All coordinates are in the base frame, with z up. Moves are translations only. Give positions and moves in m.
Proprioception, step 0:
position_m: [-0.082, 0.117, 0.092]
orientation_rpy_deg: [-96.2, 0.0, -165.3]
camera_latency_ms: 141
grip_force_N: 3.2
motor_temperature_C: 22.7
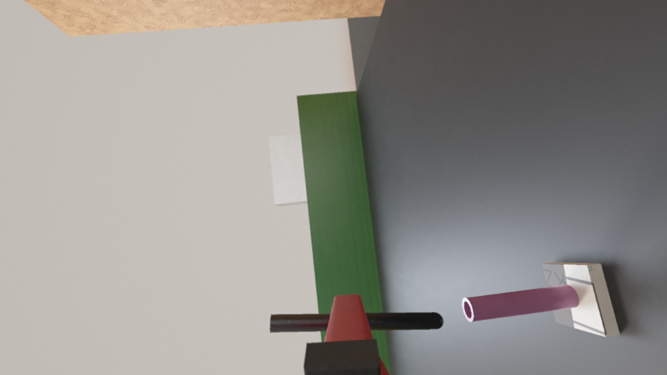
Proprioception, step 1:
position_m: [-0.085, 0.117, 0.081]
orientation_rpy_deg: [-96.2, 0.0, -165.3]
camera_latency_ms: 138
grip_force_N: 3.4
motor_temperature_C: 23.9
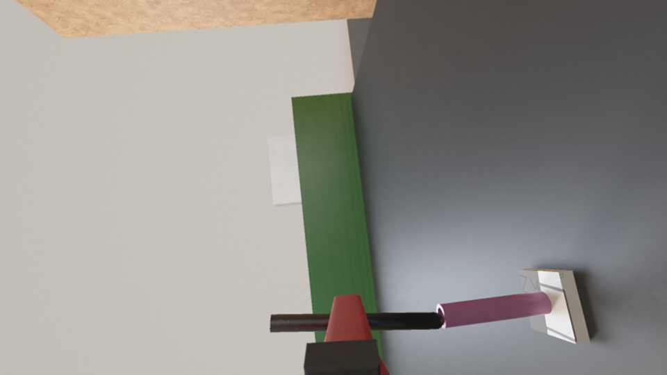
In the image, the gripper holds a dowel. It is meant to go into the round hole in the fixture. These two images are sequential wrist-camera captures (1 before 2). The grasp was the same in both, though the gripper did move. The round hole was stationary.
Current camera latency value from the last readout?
138 ms
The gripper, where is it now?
[-0.085, 0.117, 0.081]
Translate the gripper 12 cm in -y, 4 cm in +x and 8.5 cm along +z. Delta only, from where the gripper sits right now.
[0.040, -0.120, 0.085]
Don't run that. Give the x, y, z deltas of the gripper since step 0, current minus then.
[-0.003, 0.000, -0.011]
